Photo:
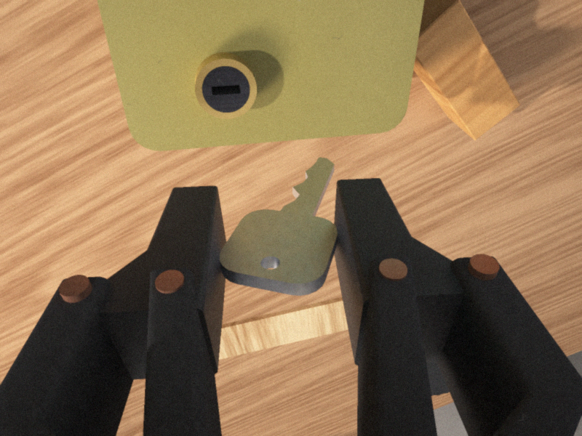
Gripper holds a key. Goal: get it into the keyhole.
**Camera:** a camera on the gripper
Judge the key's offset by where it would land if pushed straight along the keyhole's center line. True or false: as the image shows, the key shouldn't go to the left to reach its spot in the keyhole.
False
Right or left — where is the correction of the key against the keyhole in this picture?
Left
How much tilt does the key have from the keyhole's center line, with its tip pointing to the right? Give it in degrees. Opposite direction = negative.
25.0
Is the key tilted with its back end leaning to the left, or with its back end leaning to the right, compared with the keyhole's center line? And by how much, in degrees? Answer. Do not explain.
25.0° left
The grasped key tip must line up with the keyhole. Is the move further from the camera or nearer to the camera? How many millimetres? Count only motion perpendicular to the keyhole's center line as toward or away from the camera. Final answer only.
23.1 mm nearer
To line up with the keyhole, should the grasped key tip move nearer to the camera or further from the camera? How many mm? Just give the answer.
23.1 mm nearer
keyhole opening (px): (226, 90)
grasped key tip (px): (322, 161)
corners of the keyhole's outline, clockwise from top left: (211, 86), (240, 84), (240, 93), (212, 95)
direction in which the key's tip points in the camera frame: [0.28, -0.57, 0.77]
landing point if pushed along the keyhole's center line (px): (310, 134)
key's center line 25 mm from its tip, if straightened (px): (345, 208)
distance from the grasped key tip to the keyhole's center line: 30.9 mm
